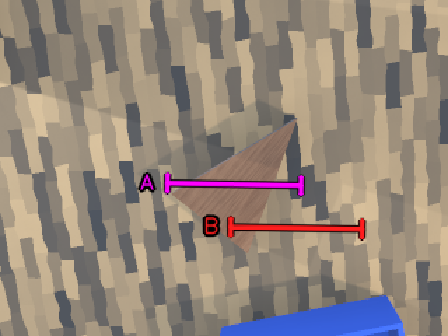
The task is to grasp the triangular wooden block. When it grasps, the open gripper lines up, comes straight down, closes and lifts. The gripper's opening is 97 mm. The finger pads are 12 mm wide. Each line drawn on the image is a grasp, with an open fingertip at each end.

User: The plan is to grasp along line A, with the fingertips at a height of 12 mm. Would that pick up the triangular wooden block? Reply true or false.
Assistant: true
